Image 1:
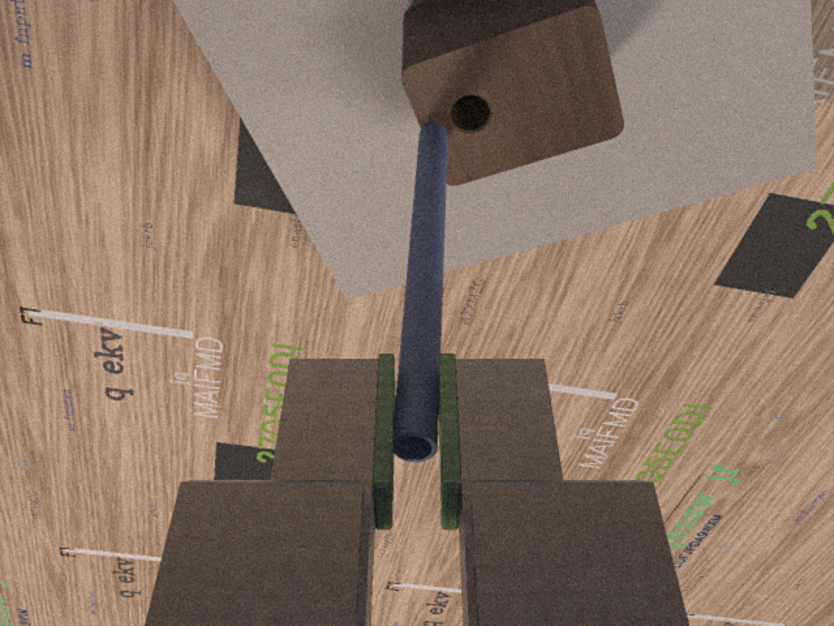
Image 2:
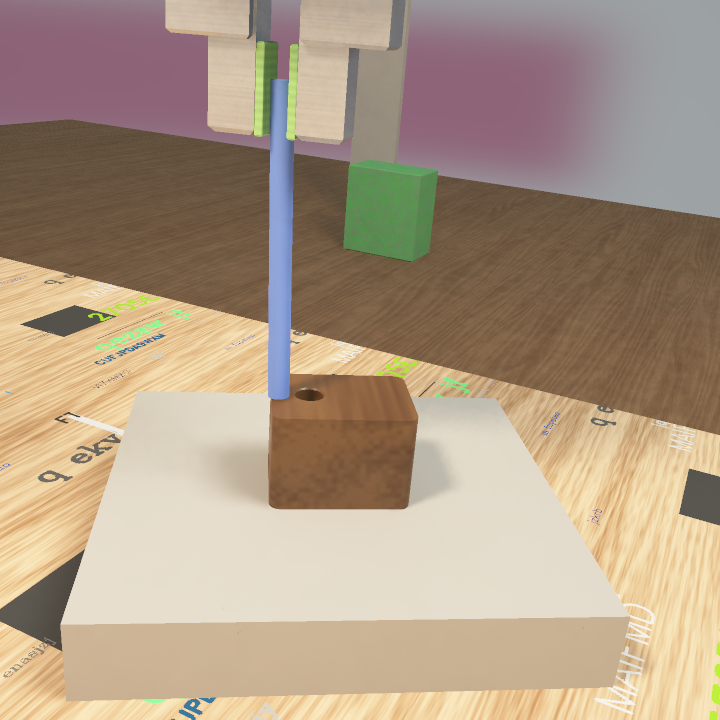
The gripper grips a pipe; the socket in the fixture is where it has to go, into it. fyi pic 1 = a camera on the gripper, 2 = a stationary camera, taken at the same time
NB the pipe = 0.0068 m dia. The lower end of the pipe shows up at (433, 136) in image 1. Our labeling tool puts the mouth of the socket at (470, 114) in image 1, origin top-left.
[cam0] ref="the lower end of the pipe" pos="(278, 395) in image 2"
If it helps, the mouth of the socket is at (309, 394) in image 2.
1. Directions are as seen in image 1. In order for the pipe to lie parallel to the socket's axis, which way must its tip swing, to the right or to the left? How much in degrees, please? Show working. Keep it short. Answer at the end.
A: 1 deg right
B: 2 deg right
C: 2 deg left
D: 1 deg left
Tip at (433, 136)
50 mm back along its center line: (425, 266)
If it were straight, that would be at (437, 277)
The difference has a component of 10.9 px to the left
At about 5.35 px/mm, that's 10.9 / 5.35 = 2.0 mm
Its rear end leans asin(2.0 / 50) = 2° that way, so its tip points to the right
Answer: C
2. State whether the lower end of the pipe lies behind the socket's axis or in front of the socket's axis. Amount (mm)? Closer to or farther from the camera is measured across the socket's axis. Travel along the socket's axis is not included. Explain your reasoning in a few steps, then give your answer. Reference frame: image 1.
Image 1: tip at (433, 136), socket at (470, 114)
Image 2: tip at (278, 395), socket at (309, 394)
Let g be the gap along the axis, d the offset away from image 1's camera, and s the offset to the right in image 1
s ≈ -8.7 mm
In image 1 it looks 4.1 mm out along the axis: 0.5 g + 0.87 d + 0.04 s = 4.1
In image 2 it looks -1.0 mm out along the axis: 0.91 g - 0.41 d - 0.08 s = -1.0
Solving: g = 0.3 mm, d = 4.9 mm
Answer: behind, 4.9 mm
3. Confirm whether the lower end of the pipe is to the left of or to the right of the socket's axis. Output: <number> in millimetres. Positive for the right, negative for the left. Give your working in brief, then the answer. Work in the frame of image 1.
Tip at (433, 136), socket at (470, 114)
Gap along the axis ≈ 0.4 mm
Pushed straight in, it lands at (433, 135)
Its miss has a component of 38.0 px to the left
Scale that way ≈ 4.35 px/mm
Offset = 38.0 / 4.35 = 8.7 mm
Answer: -8.7
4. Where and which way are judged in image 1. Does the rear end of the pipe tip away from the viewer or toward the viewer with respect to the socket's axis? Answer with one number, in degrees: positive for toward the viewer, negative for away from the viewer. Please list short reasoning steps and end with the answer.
Tip at (433, 136)
50 mm back along its center line: (425, 266)
If it were straight, that would be at (437, 277)
The difference has a component of 11.4 px toward the viewer
At about 4.08 px/mm, that's 11.4 / 4.08 = 2.8 mm
Its rear end leans asin(2.8 / 50) = 3° that way, so its tip points away from the viewer
Answer: 3
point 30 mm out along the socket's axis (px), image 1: (477, 190)
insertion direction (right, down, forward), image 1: [0.00, -0.69, 0.73]
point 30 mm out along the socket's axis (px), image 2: (314, 304)
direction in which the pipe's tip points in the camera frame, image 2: [-0.04, 0.95, 0.32]
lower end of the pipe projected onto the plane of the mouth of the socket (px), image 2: (278, 396)
